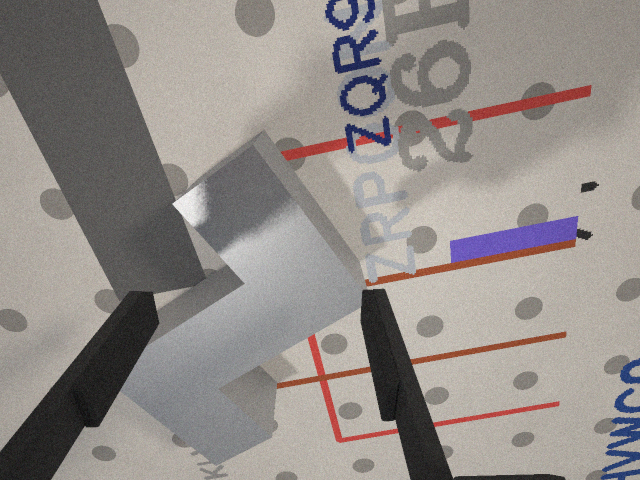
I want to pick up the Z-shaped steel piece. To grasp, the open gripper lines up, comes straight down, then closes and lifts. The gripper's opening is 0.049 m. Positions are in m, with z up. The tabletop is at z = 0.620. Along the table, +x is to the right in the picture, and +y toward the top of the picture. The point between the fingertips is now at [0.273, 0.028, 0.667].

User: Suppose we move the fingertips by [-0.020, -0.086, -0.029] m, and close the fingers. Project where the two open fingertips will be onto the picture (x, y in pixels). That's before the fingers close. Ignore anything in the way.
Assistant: [172, 440] and [292, 437]

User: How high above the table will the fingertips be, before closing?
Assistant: 0.018 m

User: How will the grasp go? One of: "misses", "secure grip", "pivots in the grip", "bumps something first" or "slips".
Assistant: slips

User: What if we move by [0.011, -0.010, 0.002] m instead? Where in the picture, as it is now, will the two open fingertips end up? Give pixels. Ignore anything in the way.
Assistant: [205, 343] and [402, 340]

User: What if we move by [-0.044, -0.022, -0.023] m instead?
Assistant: [56, 323] and [212, 321]

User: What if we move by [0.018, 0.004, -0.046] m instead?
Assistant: [256, 220] and [395, 219]

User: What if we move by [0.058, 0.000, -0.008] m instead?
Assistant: [391, 285] and [573, 283]

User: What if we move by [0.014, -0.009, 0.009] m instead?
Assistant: [211, 364] and [424, 361]

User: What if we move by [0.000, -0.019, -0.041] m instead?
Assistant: [210, 285] and [344, 284]
